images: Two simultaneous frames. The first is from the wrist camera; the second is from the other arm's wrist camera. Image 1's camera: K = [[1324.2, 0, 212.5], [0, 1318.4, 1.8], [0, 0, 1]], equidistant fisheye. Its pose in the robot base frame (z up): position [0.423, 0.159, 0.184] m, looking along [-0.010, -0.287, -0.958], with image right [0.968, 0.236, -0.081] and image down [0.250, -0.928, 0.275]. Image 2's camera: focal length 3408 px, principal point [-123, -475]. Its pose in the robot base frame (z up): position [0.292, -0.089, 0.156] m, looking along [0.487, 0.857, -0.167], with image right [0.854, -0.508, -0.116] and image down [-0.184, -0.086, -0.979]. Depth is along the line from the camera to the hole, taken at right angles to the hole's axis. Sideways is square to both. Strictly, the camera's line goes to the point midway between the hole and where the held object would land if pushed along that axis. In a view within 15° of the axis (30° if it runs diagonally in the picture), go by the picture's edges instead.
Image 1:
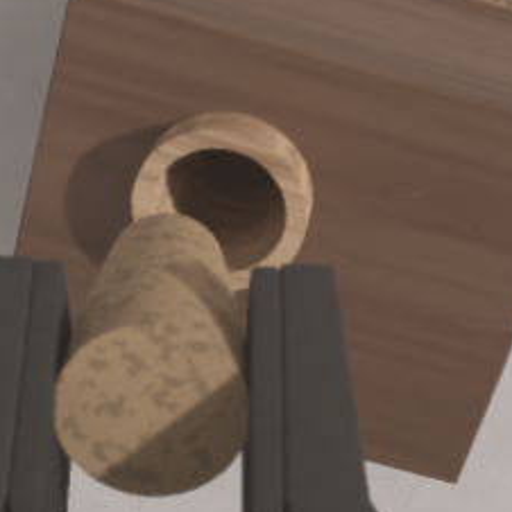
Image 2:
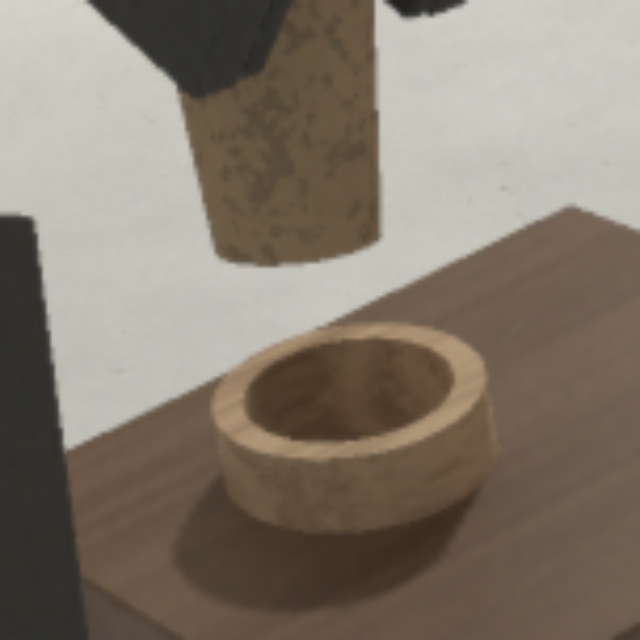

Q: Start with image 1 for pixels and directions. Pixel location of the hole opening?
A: [218, 211]
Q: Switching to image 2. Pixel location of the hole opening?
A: [348, 388]
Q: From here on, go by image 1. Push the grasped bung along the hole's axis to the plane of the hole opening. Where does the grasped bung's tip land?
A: [189, 215]
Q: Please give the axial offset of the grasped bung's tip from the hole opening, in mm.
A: 12.9
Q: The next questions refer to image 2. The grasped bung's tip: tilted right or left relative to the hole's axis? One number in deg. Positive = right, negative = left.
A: -2
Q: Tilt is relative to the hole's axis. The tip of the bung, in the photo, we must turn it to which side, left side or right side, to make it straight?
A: right
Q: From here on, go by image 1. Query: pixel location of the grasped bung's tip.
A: [166, 266]
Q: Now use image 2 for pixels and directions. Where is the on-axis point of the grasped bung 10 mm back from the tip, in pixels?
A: [279, 99]
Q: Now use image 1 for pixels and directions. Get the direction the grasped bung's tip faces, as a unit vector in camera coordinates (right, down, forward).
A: [0.00, -0.17, 0.99]
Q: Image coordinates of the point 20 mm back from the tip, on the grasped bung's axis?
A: [158, 348]
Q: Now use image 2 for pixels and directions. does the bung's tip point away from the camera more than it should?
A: no
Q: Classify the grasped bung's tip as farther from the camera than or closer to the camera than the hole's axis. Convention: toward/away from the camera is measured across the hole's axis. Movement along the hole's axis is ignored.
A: Closer
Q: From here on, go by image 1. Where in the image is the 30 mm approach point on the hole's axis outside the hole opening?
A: [164, 344]
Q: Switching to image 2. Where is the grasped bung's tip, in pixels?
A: [298, 242]
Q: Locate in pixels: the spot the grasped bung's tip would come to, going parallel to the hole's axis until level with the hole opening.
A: [328, 411]
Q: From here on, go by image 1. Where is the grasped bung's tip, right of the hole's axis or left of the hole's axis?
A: Left
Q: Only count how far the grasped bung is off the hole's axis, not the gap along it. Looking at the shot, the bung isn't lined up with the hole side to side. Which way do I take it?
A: Right
